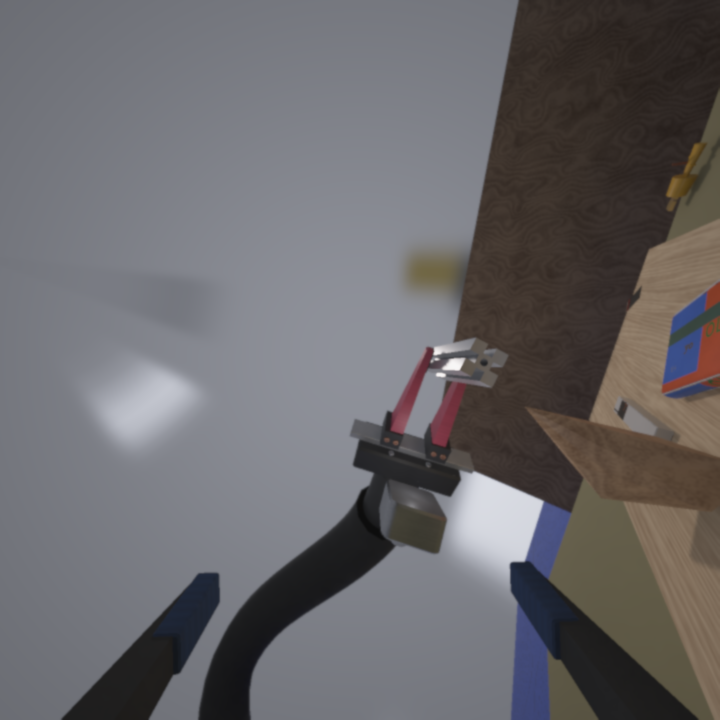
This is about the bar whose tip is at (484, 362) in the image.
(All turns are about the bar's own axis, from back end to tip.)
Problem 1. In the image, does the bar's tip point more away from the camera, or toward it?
Toward
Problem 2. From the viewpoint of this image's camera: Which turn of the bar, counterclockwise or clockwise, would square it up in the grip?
Counterclockwise
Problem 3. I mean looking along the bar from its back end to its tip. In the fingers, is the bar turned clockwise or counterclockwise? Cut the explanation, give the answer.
Counterclockwise
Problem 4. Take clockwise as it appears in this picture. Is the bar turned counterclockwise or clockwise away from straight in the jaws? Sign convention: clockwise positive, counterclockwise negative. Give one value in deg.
12.5
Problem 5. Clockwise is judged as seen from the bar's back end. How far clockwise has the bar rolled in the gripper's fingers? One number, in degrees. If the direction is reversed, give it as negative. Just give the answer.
-12.5
